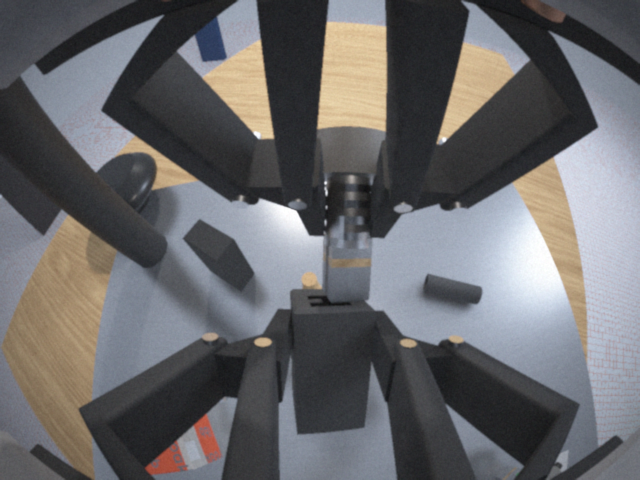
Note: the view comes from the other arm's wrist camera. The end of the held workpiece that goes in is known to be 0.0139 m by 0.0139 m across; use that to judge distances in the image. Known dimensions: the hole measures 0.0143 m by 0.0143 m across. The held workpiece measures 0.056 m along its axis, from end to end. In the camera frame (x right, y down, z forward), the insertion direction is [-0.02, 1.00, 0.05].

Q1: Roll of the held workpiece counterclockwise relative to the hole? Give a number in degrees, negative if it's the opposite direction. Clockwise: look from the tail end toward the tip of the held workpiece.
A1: 3.4
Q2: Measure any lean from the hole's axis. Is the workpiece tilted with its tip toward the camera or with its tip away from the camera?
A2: It's tilted 3.3° with its tip away from the camera.
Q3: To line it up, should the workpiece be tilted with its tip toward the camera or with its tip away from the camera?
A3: Tilt it 3.3° with its tip toward the camera.
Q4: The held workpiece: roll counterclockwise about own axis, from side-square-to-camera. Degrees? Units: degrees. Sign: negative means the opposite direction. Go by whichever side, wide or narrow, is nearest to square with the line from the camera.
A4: 17.5
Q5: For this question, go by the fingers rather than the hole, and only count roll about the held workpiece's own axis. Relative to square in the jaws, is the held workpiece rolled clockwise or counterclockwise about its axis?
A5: counterclockwise
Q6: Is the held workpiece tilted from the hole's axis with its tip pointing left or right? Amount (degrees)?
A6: 0.5° left
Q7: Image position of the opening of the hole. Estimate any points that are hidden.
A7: [328, 300]
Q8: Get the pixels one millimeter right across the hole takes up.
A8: 2.7
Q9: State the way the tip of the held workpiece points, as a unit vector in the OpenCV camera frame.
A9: [-0.02, 0.99, 0.11]
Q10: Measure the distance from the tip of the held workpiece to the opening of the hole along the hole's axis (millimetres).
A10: 2
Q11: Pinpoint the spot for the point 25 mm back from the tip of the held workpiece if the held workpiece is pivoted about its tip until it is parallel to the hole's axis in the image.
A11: [346, 227]
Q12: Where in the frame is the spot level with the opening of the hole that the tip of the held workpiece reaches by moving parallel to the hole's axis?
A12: [344, 299]
